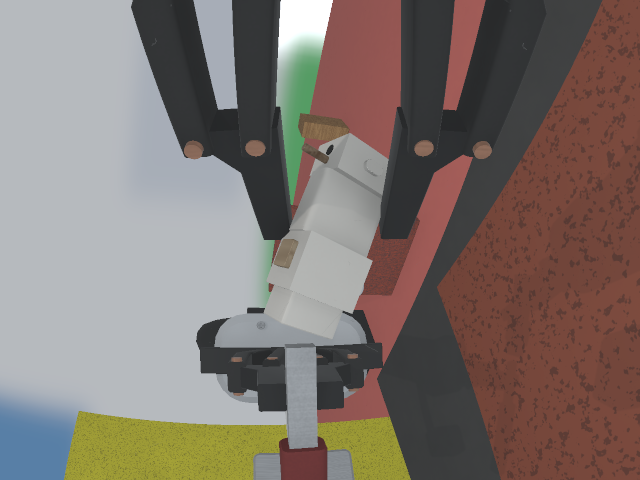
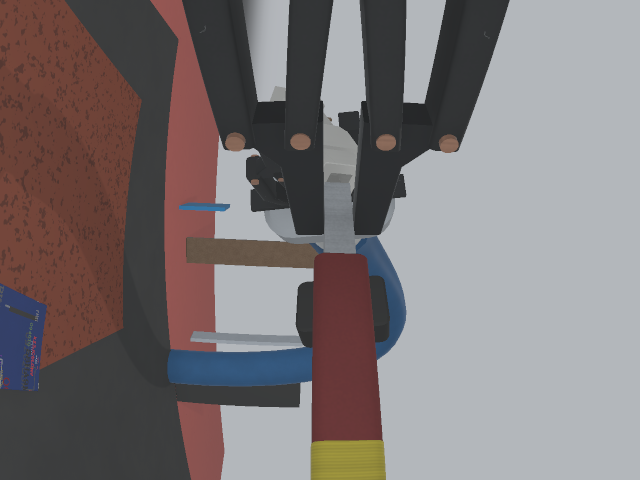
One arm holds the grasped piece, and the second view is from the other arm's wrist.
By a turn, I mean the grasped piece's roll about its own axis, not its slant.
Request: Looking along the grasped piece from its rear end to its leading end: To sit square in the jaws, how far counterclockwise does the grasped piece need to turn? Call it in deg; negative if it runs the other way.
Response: -32
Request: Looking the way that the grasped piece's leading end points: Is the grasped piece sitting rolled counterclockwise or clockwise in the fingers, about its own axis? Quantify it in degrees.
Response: 32° counterclockwise
